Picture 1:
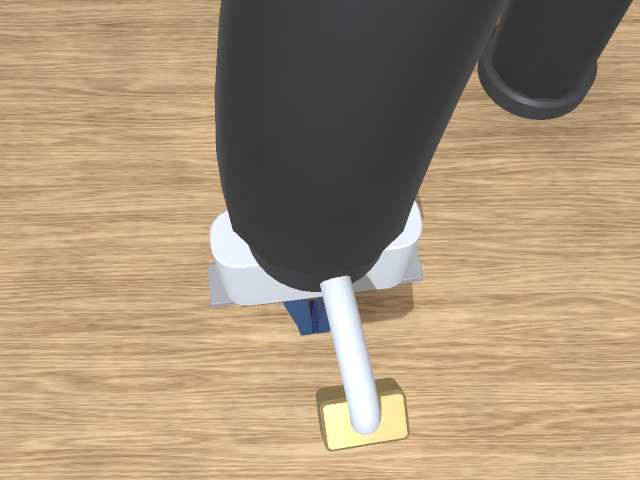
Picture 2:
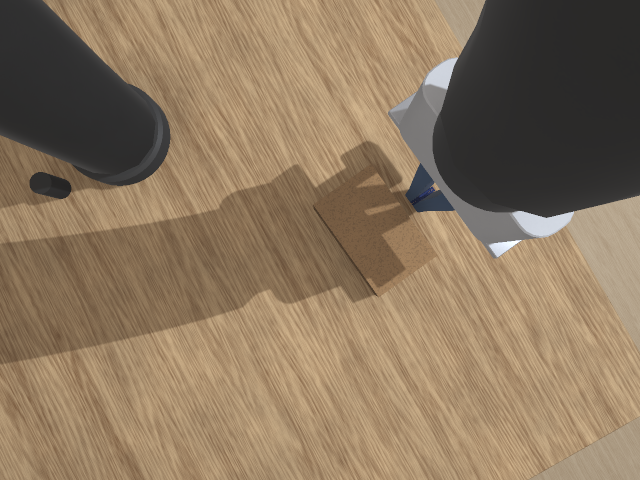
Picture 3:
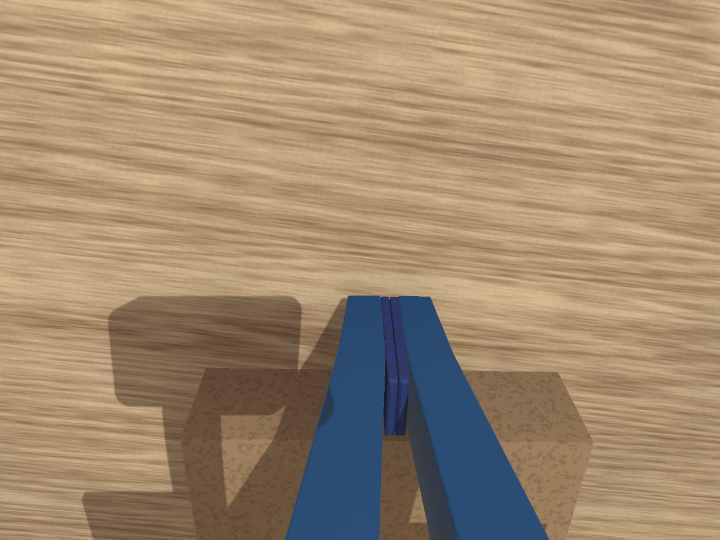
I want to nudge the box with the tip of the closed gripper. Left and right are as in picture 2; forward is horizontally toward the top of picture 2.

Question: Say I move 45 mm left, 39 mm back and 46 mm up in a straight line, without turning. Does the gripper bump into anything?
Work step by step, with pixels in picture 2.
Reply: Path of the gripper's tip: [417, 199] to [374, 239]
Height above the table: 7 mm to 53 mm
After 18 mm, a finger hits the box at [397, 201].
Answer: Yes.
